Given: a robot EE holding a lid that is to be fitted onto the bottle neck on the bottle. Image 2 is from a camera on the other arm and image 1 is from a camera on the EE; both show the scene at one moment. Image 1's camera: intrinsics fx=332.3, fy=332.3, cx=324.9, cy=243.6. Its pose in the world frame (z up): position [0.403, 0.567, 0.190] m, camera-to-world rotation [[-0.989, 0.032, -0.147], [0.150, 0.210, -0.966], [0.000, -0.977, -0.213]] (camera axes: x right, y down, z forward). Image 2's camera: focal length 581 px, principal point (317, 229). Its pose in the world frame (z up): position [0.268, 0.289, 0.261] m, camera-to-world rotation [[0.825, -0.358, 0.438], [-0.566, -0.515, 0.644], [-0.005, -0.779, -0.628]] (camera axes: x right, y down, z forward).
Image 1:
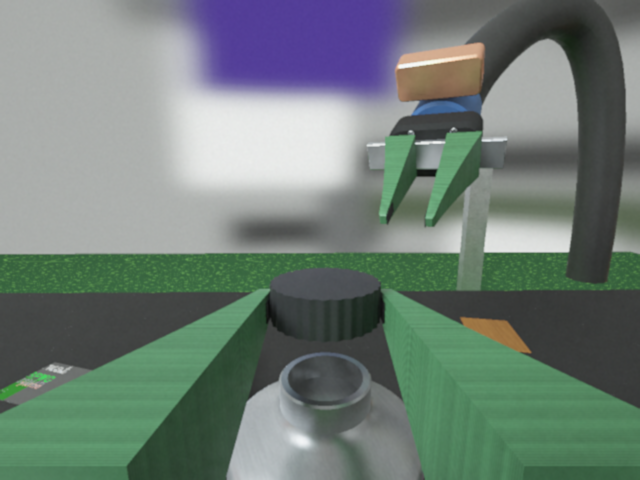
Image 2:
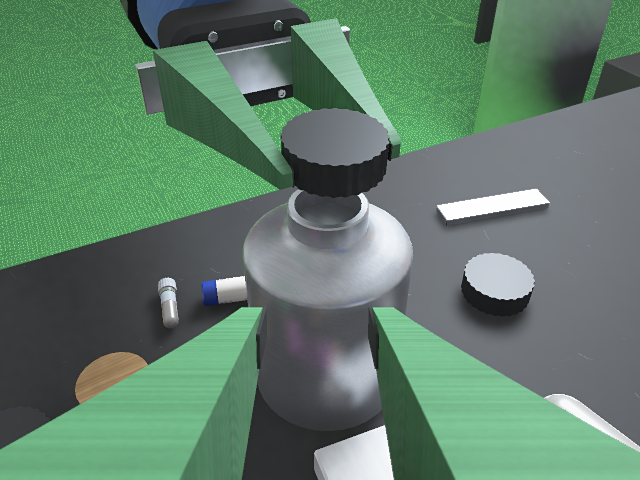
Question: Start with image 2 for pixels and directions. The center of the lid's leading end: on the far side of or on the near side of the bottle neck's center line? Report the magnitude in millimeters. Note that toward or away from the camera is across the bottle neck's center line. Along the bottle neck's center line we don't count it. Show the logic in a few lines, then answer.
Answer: Image 2: bottom at (334, 165), bottle neck at (327, 203)
Image 1: bottom at (325, 316), bottle neck at (325, 375)
Let g be the gap along the axis, d the offset away from image 2's camera, and s the offset to the right in image 2
s ≈ 2.3 mm
In image 2 it looks 15.1 mm out along the axis: 0.81 g + 0.59 d = 15.1
In image 1 it looks 21.3 mm out along the axis: 0.83 g - 0.5 d + 0.26 s = 21.3
Solving: g = 22.1 mm, d = -4.7 mm
Answer: 4.7 mm to the near side
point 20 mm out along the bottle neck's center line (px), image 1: (325, 328)
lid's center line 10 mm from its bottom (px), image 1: (325, 292)
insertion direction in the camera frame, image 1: [0.00, 0.98, 0.21]
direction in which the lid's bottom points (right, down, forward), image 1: [0.00, 0.98, 0.18]
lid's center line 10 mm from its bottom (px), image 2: (334, 144)
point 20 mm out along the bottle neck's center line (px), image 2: (328, 164)
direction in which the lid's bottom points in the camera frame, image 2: [-0.01, 0.76, 0.65]
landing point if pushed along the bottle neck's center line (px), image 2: (333, 210)
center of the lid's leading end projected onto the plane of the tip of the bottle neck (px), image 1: (325, 368)
